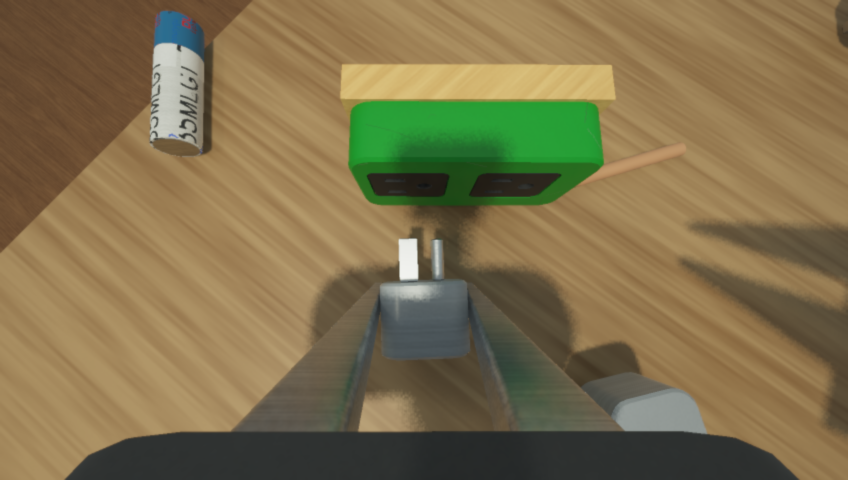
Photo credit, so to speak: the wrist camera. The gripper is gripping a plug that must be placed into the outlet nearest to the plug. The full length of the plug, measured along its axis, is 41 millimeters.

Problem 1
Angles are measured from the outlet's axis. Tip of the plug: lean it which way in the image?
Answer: Right
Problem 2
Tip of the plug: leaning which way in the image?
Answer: Left
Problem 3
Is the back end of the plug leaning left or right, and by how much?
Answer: Right, 2.2°
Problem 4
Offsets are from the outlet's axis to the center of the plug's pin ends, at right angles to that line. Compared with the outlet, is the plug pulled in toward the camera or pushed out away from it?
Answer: Pushed out
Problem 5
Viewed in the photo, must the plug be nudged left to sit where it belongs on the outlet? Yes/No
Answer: Yes
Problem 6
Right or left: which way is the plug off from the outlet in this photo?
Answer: It's off to the right.
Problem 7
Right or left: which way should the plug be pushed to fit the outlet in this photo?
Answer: It should be pushed to the left.
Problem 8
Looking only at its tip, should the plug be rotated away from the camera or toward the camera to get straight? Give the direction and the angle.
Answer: Away from the camera, 4.4°
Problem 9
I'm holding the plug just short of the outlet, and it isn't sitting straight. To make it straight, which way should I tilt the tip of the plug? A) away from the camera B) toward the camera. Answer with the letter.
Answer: A
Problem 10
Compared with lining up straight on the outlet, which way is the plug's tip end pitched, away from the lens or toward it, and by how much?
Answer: Toward the lens, 4.4°
